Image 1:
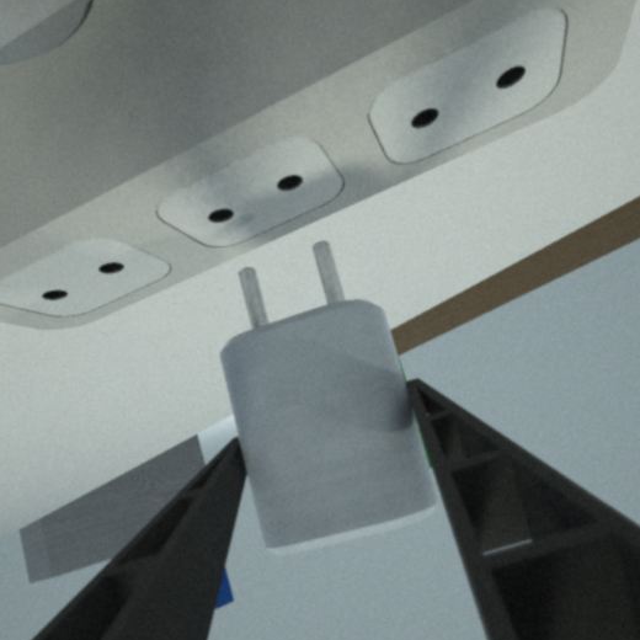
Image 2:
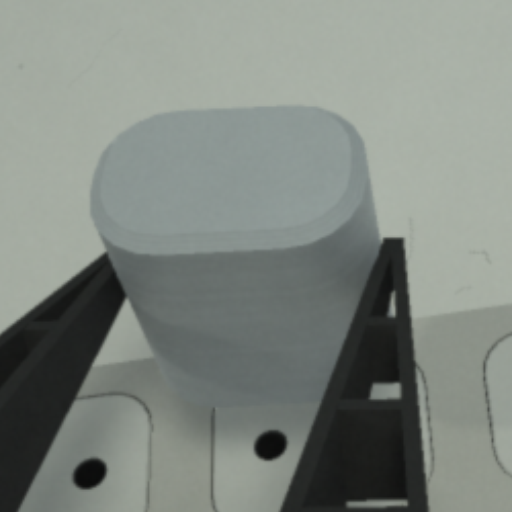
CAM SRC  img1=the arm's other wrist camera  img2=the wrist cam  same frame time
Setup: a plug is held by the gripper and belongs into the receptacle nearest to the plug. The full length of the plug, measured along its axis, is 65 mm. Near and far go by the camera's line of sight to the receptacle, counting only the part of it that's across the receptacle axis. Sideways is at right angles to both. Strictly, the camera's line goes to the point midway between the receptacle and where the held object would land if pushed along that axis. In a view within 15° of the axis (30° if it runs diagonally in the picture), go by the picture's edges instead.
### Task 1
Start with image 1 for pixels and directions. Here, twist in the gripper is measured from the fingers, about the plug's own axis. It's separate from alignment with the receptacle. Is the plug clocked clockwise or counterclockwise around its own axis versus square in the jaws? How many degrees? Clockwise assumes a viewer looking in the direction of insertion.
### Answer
counterclockwise, 4°
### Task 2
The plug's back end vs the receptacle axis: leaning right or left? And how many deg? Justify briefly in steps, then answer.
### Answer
Tip at (282, 257)
50 mm back along its center line: (336, 463)
If it were straight, that would be at (344, 461)
The difference has a component of 8.2 px left
At about 4.5 px/mm, that's 8.2 / 4.5 = 1.8 mm
Its back end leans asin(1.8 / 50) = 2° that way, so its tip points right
Answer: left, 2°
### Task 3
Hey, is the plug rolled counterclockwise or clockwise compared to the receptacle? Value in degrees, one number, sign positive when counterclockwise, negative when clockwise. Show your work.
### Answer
Across its tip, its midline runs from (238, 272) to (328, 241)
Matched to the receptacle, that would run from (240, 273) to (327, 239)
So it's rolled about 5° clockwise
Answer: -5
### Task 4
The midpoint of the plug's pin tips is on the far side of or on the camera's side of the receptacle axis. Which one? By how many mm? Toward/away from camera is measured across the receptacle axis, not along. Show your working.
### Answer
Image 1: tip at (282, 257), receptacle at (254, 199)
Image 2: tip at (294, 391), receptacle at (321, 437)
Let g be the gap along the axis, d the offset away from image 1's camera, and s the offset to the right in image 1
s ≈ 2.5 mm
In image 1 it looks 14.0 mm out along the axis: 0.87 g + 0.5 d - 0.01 s = 14.0
In image 2 it looks -1.4 mm across the axis (right is positive): 0.57 d - 0.82 s = -1.4
Solving: g = 15.5 mm, d = 1.1 mm
Answer: far side, 1.1 mm
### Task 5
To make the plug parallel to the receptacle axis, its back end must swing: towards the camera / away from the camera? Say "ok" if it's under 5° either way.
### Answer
ok
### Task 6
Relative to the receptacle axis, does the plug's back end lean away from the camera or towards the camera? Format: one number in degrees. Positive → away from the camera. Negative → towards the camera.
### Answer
1
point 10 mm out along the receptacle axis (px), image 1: (266, 237)
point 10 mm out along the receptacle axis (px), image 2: (311, 412)
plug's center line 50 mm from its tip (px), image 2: (246, 230)
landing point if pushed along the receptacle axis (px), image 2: (310, 430)
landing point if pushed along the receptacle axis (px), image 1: (265, 199)
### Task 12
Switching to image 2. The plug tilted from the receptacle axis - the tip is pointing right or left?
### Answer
left
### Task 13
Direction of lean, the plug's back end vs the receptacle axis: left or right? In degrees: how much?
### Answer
right, 3°
